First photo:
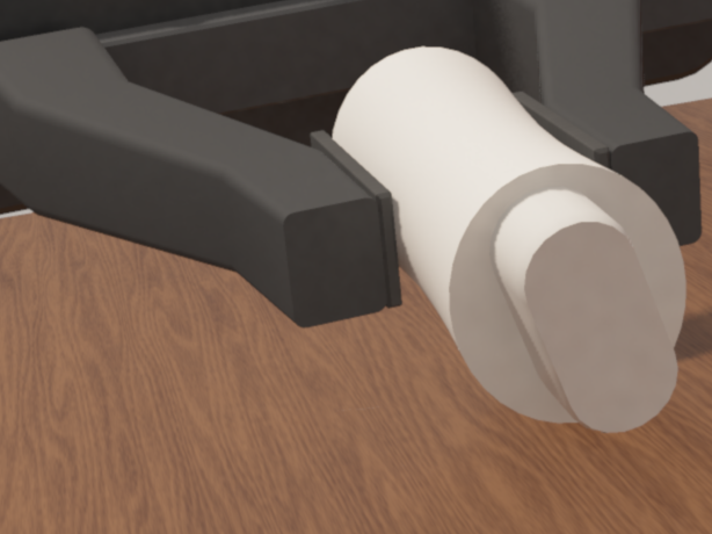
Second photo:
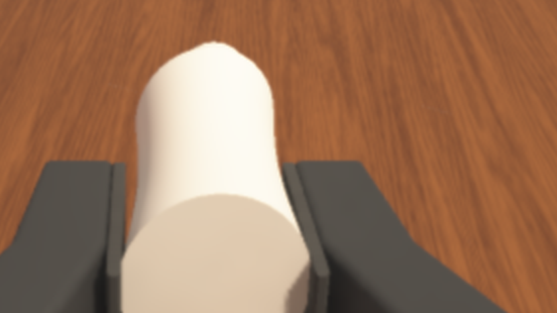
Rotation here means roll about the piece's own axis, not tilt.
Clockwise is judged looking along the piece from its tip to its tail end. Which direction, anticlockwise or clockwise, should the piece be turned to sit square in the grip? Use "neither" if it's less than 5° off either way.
Clockwise

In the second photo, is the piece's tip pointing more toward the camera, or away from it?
Away

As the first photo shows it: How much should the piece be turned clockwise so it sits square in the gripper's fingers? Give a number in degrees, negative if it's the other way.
18

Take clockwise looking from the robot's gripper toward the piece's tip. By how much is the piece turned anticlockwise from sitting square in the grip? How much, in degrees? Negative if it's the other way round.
-18
